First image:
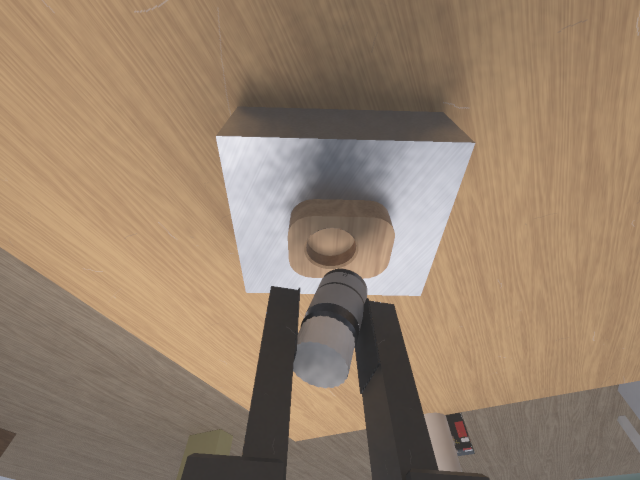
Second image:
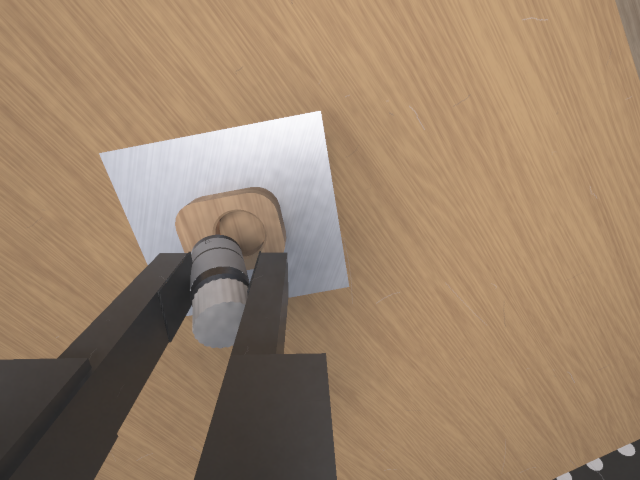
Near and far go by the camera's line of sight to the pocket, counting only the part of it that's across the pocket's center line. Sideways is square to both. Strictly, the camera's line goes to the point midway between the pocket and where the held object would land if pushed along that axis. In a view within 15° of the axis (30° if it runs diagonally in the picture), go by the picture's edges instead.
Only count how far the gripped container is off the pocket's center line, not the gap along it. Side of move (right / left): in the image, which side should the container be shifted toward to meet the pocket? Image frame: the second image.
Right
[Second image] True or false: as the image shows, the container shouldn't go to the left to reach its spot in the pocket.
True
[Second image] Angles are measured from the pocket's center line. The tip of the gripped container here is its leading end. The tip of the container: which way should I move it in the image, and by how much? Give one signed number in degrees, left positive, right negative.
-19.5°
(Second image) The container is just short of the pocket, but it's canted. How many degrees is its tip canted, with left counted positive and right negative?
+19.5°
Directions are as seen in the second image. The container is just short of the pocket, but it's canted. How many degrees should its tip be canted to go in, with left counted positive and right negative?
-19.5°
